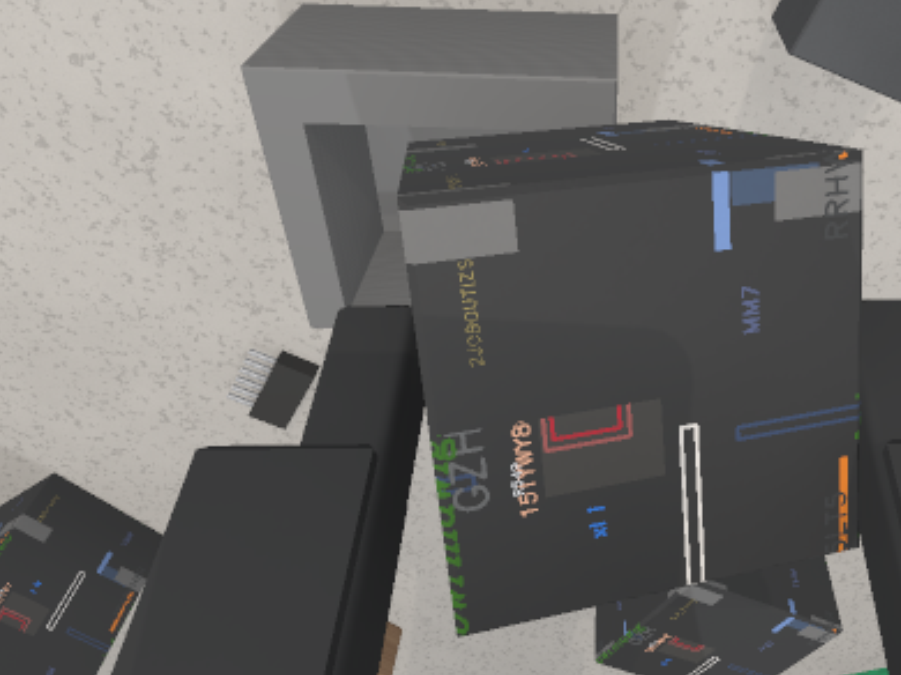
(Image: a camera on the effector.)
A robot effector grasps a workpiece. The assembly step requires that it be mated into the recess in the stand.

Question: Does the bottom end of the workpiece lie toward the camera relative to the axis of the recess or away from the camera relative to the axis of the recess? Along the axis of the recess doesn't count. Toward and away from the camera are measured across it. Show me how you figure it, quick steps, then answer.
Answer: Leading end at (554, 257), recess at (442, 231)
Gap along the axis ≈ 20.5 mm
Pushed straight in, it lands at (560, 205)
Its miss has a component of 51.6 px toward the camera
Scale that way ≈ 3.47 px/mm
Offset = 51.6 / 3.47 = 14.9 mm
=> toward

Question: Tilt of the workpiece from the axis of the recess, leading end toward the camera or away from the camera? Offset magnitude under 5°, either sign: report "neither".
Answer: away

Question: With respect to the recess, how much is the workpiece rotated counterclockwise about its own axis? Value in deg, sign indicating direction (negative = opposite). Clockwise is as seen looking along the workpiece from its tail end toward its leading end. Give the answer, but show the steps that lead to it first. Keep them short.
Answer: Across its leading end, its midline runs from (430, 272) to (670, 243)
Matched to the recess, that would run from (429, 265) to (670, 249)
So it's rolled about 3° counterclockwise
=> 3

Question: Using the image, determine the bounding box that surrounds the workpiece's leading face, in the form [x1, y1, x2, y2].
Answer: [414, 124, 676, 389]

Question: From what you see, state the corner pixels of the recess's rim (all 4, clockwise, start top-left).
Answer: (303, 123), (556, 131), (559, 321), (346, 315)

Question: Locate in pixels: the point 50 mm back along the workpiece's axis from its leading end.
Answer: (608, 329)

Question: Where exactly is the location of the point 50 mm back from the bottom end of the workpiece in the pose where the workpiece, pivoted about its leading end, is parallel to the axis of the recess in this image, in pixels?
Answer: (533, 442)
